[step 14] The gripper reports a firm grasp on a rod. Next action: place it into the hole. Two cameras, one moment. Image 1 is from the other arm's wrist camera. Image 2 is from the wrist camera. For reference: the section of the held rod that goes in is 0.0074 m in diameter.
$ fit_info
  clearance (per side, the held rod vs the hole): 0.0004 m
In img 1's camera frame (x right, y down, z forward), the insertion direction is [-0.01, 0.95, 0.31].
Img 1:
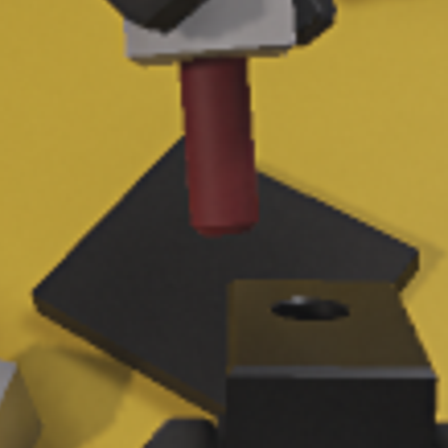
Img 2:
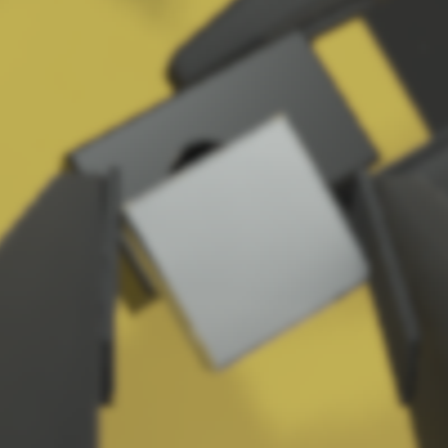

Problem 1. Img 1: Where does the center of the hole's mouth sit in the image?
(310, 309)
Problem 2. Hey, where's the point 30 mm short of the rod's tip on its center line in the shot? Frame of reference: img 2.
(249, 243)
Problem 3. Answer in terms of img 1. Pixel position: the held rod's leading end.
(226, 232)
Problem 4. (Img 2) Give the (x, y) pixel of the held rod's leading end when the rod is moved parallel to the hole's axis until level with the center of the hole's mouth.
(203, 267)
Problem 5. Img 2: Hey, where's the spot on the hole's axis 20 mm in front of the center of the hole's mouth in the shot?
(238, 131)
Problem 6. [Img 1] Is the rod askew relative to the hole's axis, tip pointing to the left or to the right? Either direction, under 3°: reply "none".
Right
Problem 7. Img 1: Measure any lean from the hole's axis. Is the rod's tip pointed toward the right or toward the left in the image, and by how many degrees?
Toward the right, 5°
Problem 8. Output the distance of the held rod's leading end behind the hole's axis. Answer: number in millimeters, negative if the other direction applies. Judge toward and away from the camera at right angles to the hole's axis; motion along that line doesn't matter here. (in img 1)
5.6
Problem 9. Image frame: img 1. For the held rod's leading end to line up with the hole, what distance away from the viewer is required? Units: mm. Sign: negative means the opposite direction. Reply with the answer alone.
-5.6
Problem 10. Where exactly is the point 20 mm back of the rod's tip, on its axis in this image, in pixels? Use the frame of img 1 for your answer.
(212, 48)
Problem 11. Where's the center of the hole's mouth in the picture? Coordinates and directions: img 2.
(206, 176)
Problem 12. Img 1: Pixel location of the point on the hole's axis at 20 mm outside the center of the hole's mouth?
(315, 120)
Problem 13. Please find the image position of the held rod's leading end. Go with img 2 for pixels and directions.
(213, 256)
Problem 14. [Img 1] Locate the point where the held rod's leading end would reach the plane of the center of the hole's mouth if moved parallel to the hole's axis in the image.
(225, 293)
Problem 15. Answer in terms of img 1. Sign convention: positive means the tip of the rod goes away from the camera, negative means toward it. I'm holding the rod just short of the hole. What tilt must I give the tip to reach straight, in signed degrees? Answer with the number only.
7
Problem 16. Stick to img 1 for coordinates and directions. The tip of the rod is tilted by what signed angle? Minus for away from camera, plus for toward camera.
+7°
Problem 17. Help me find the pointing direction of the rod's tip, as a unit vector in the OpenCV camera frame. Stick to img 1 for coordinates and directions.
[0.08, 0.98, 0.19]
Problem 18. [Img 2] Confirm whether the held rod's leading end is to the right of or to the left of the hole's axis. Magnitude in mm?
Left, 0.5 mm
